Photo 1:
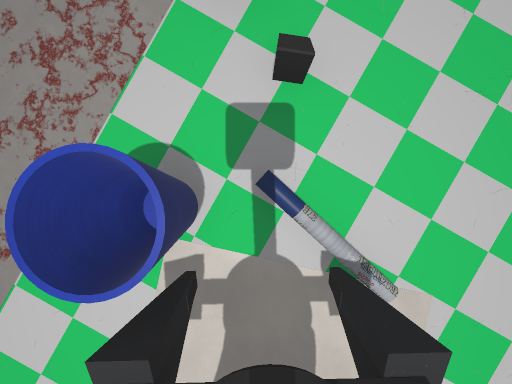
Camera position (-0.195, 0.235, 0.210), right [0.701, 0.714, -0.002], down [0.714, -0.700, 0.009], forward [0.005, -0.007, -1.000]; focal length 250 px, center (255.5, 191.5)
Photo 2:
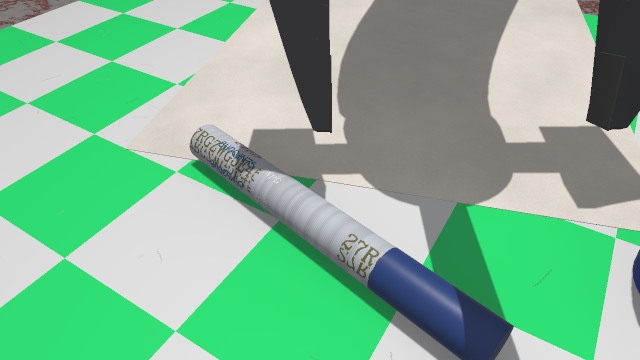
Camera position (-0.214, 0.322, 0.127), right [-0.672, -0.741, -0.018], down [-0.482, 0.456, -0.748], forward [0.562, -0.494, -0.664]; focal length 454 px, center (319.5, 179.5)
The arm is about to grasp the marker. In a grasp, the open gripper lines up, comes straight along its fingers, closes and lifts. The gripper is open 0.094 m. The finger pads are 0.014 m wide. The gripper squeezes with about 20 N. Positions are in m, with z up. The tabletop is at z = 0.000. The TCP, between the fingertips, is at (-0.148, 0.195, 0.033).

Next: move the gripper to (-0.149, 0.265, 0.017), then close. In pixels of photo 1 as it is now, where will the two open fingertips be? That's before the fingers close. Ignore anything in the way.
(264, 206) and (386, 203)

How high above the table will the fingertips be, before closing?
0.017 m

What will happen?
It slips out of the fingers as they lift.

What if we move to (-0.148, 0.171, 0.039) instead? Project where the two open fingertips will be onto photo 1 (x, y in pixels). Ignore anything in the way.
(169, 306) and (306, 302)

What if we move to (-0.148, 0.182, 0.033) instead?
(183, 291) and (316, 287)

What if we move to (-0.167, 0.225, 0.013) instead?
(213, 225) and (332, 222)

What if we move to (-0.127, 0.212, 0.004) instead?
(237, 270) and (351, 267)

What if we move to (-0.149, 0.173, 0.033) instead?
(173, 298) and (305, 295)

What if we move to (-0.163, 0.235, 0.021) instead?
(224, 221) and (348, 218)
